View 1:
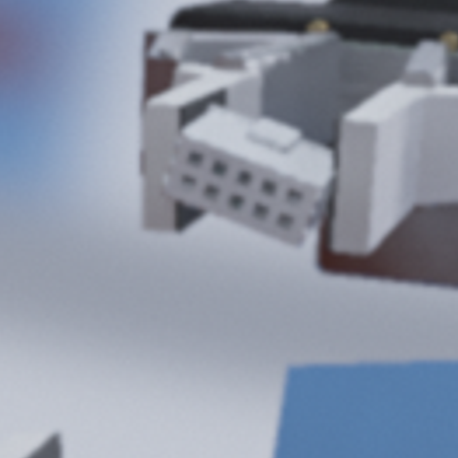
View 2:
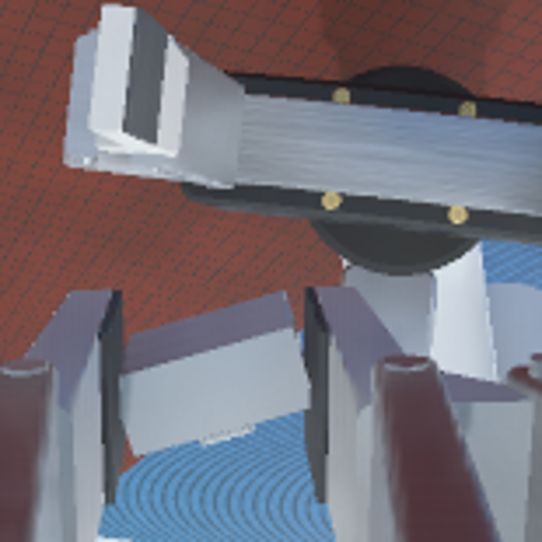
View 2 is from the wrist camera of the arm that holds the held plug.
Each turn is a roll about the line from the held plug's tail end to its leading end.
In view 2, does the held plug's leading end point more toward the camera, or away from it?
Away
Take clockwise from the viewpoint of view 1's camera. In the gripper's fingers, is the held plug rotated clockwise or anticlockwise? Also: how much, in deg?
Clockwise, 17°
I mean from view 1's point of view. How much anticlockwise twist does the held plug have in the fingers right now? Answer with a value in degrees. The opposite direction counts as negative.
-17
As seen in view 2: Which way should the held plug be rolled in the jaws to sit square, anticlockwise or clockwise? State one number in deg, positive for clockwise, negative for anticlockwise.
17
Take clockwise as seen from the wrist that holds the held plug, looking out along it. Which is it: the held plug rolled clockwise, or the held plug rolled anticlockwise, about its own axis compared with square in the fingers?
Anticlockwise
